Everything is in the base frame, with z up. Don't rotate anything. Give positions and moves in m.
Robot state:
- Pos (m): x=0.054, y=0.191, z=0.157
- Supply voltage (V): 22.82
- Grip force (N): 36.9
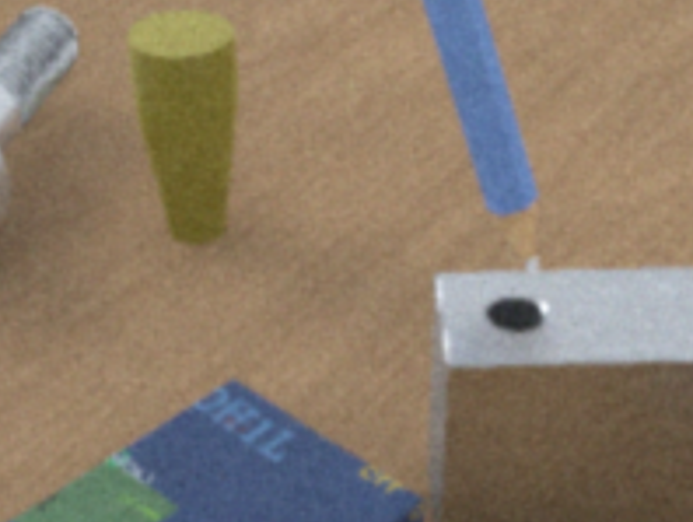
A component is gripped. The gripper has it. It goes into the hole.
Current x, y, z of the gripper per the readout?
x=0.054, y=0.191, z=0.157
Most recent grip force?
36.9 N
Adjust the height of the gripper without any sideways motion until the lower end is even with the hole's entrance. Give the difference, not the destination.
x=0.000, y=0.000, z=-0.003
